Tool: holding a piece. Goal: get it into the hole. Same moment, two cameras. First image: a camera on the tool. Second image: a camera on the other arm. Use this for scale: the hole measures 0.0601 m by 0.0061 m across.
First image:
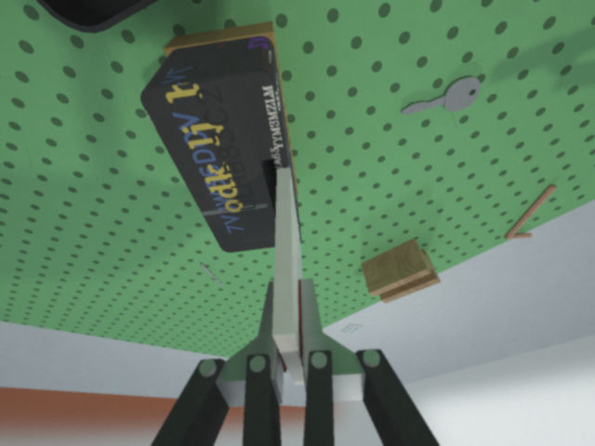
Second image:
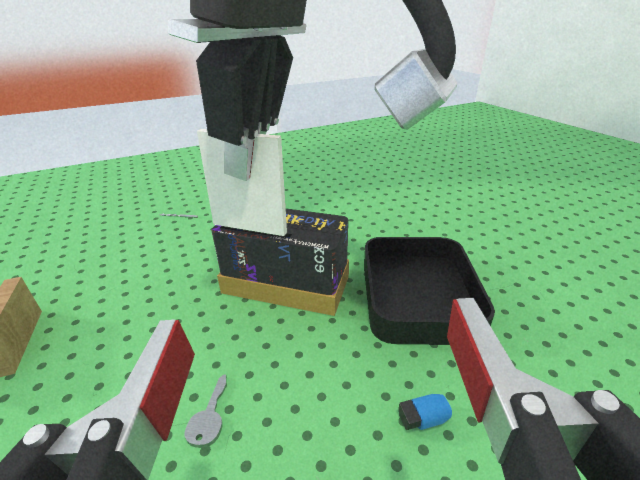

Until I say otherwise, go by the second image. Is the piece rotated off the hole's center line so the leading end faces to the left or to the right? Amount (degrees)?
left, 1°

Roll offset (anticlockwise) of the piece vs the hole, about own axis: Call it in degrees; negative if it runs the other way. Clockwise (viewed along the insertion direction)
-1

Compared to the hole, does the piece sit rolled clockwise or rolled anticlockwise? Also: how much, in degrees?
clockwise, 1°

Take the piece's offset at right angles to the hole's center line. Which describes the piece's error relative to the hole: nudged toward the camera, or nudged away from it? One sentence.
It's nudged toward the camera.

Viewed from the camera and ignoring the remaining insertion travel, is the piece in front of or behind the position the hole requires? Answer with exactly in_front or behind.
in_front

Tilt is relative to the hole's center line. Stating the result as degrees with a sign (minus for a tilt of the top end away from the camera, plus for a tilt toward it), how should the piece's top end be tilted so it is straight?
+2°

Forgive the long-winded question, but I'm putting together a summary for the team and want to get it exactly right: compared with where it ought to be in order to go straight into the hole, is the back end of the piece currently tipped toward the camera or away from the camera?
Away
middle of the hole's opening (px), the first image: (278, 206)
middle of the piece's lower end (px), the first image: (290, 214)
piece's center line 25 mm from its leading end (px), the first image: (291, 252)
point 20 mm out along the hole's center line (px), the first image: (279, 234)
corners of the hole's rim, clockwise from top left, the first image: (260, 160), (273, 158), (291, 239), (281, 240)
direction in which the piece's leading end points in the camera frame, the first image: [-0.03, -0.75, 0.67]
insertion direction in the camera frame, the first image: [-0.07, -0.74, 0.67]
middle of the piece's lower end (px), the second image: (249, 228)
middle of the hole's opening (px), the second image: (255, 231)
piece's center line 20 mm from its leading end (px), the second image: (246, 205)
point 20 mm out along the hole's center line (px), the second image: (252, 208)
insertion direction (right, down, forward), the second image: [0.01, 0.84, 0.54]
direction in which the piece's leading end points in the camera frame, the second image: [0.00, 0.86, 0.51]
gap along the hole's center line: 6.1 mm
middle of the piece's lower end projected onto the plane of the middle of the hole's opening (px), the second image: (250, 235)
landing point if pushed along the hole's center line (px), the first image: (290, 205)

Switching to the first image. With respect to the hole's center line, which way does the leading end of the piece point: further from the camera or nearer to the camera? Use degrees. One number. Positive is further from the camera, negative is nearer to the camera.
0
